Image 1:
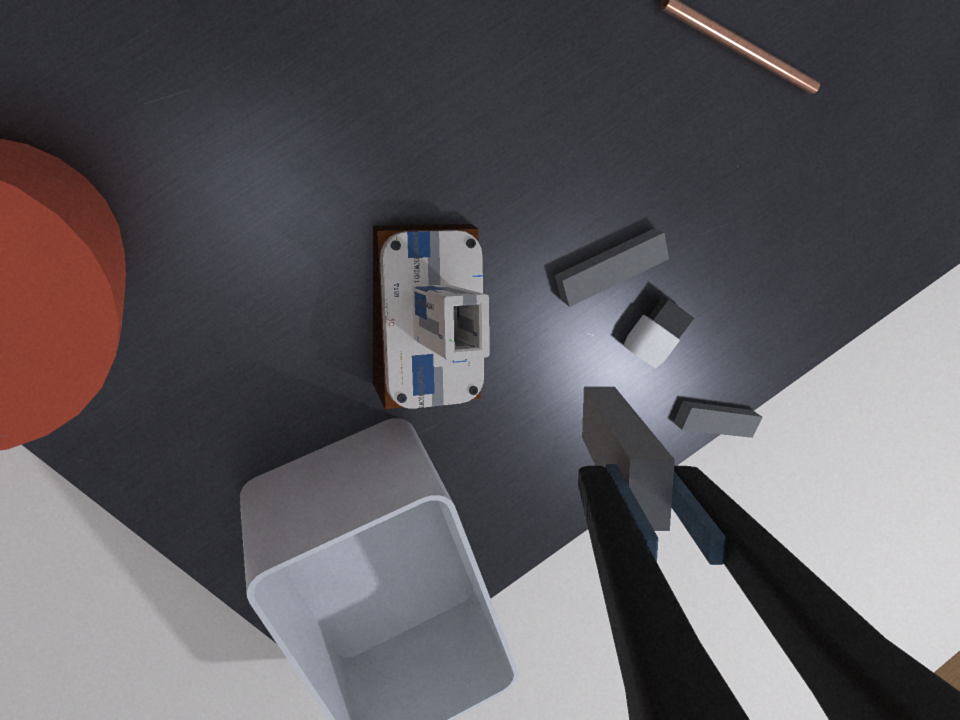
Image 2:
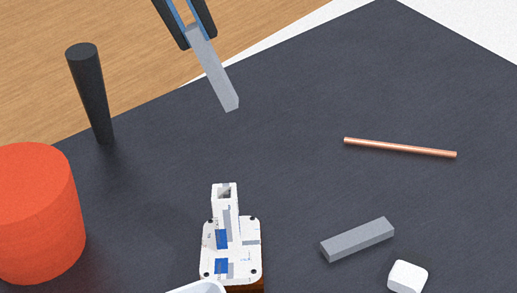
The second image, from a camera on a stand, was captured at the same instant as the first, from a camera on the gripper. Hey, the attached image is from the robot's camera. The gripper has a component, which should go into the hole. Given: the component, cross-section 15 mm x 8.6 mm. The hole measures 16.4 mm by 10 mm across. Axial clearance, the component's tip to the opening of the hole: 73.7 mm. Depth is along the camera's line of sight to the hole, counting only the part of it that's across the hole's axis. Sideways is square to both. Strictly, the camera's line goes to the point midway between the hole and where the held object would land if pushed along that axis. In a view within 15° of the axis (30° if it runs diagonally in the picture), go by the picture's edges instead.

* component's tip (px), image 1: x=598, y=412
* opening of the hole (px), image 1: x=467, y=327
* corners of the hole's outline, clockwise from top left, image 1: x=454, y=306, x=479, y=304, x=480, y=348, x=455, y=350
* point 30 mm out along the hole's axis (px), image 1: x=497, y=340
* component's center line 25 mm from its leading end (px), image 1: x=616, y=441
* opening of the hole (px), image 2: x=223, y=191
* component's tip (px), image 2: x=232, y=105
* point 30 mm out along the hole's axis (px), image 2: x=220, y=155
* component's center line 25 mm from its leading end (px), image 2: x=215, y=72
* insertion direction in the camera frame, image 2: [0.06, 0.88, 0.47]
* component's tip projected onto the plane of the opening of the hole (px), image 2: x=241, y=201
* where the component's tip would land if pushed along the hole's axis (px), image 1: x=498, y=362

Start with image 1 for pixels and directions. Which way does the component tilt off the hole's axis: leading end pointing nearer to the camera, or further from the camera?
further

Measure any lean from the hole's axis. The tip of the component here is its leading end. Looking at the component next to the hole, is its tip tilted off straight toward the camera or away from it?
Its tip is tilted off away from the camera.

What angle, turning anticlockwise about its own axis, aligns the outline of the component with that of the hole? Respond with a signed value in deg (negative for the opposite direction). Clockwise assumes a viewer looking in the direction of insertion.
1

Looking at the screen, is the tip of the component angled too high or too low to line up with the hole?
Too high

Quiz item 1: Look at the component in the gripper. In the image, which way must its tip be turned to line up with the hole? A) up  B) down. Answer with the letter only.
B

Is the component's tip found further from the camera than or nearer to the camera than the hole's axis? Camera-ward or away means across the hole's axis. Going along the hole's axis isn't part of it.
further

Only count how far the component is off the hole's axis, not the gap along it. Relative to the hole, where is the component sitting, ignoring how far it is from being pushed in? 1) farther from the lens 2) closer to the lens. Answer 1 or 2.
1
